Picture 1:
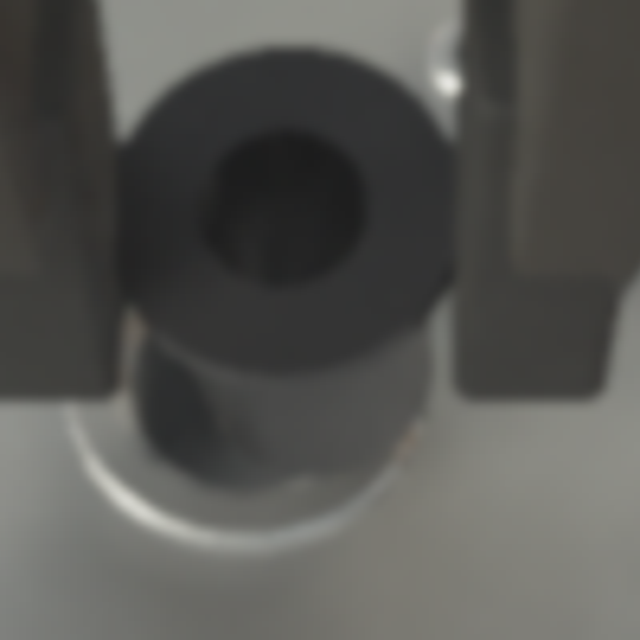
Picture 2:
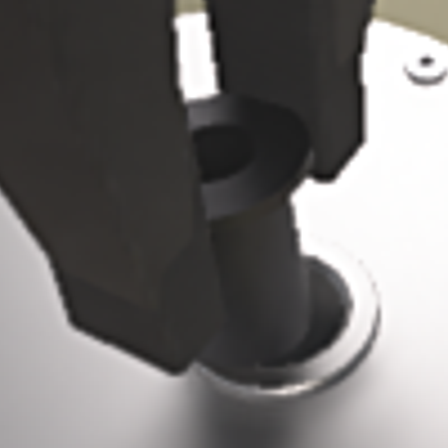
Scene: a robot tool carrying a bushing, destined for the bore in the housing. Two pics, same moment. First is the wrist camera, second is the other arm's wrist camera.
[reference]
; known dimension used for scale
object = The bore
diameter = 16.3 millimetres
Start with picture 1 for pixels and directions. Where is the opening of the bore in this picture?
[245, 375]
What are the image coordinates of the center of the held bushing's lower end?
[318, 366]
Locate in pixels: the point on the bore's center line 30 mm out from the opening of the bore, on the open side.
[227, 132]
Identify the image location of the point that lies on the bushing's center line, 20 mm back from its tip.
[290, 241]
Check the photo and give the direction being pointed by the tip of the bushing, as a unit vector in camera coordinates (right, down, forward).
[0.06, 0.26, 0.96]
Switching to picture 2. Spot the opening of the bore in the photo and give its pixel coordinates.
[276, 307]
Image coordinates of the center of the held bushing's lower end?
[246, 318]
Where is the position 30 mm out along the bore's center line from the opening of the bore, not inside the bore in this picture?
[252, 126]
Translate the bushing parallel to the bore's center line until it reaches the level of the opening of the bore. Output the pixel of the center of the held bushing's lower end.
[249, 333]
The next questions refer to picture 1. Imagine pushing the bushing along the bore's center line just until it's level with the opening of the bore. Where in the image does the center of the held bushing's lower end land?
[318, 386]
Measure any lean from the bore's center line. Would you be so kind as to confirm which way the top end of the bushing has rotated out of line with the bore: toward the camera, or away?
Toward
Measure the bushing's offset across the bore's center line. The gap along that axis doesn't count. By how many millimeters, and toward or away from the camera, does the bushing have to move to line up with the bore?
1.1 mm away from the camera.
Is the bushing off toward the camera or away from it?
toward
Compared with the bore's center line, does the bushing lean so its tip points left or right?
right
